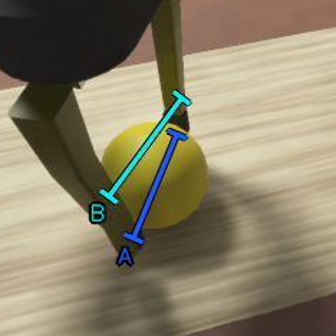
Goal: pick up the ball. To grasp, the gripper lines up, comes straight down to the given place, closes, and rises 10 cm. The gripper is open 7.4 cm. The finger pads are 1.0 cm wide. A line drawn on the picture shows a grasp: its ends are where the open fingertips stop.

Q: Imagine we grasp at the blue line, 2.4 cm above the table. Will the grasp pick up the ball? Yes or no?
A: Yes
